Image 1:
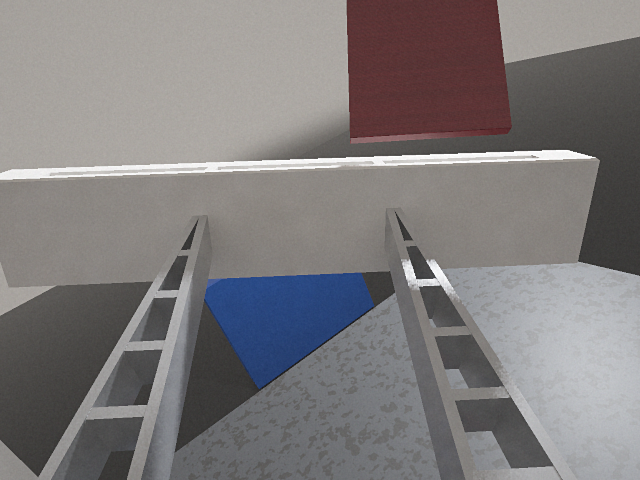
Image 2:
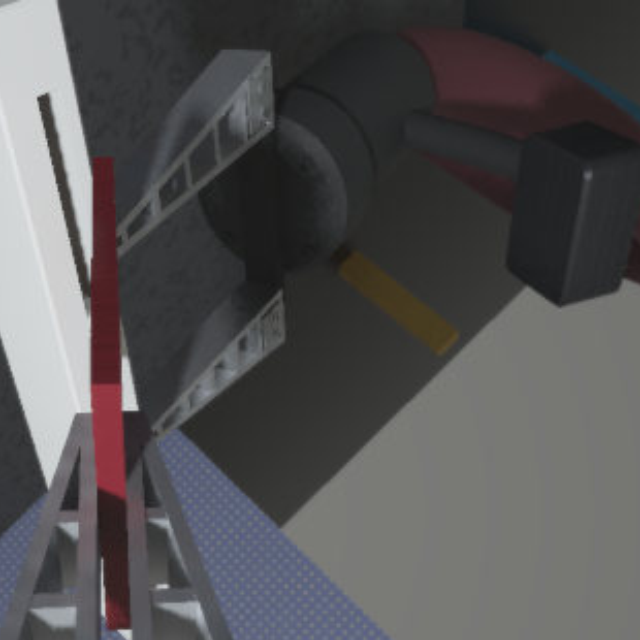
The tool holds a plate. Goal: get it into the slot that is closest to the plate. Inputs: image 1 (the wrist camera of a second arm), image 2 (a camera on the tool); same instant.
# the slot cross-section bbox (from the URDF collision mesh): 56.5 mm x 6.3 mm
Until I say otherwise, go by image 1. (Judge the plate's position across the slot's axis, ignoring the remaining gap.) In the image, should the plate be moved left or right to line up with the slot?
Right

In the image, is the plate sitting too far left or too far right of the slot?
Left

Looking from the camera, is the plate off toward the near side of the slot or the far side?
Near side

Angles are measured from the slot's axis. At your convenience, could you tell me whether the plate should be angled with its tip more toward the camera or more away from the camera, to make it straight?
Away

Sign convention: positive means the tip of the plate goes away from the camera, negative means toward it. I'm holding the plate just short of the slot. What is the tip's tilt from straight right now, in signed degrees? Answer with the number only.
-33.5

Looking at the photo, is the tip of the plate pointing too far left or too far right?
It's pointing too far right.

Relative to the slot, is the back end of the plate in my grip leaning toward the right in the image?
No
